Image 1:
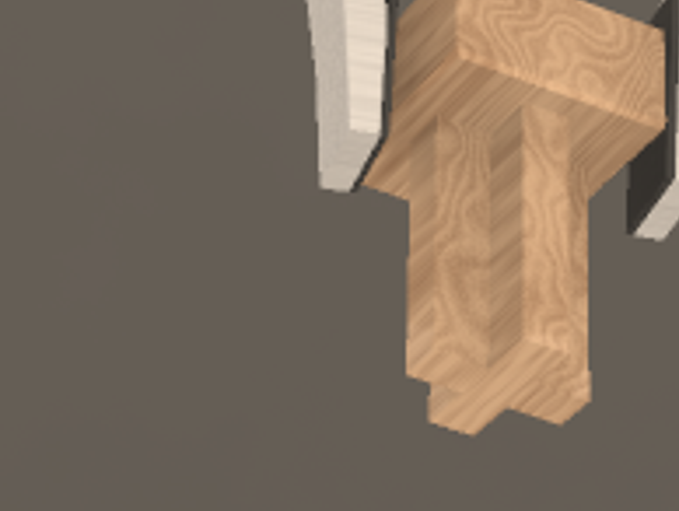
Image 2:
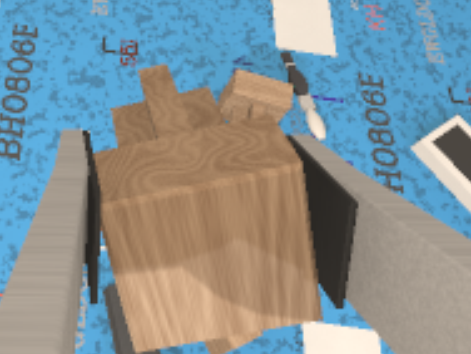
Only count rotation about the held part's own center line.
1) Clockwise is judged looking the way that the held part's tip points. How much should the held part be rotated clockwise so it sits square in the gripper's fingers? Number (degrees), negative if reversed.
15.8
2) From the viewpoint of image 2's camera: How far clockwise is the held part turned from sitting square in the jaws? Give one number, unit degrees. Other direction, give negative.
-15.8
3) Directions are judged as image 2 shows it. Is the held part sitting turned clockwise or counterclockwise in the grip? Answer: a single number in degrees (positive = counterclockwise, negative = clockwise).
15.8
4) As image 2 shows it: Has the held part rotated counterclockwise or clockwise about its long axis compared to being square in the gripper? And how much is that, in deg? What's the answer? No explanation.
counterclockwise, 15.8°
